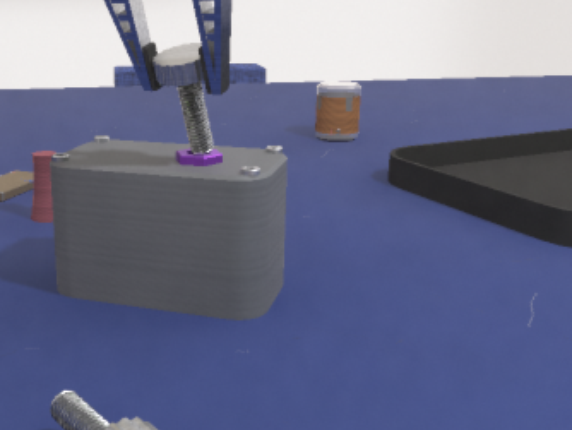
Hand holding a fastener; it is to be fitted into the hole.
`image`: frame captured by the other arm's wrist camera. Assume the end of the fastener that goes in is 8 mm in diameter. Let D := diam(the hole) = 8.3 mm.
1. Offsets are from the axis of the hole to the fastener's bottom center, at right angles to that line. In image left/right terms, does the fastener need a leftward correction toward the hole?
Yes

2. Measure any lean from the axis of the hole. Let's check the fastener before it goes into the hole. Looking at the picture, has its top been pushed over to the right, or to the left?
Left

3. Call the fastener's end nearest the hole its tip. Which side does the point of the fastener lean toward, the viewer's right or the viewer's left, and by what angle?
The viewer's right, 11°

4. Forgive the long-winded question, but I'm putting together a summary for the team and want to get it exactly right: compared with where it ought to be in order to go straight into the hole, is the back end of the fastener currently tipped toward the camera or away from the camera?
Toward

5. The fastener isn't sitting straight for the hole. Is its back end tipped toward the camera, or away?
Toward

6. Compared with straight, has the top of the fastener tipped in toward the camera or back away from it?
It has tipped 14 degrees in toward the camera.
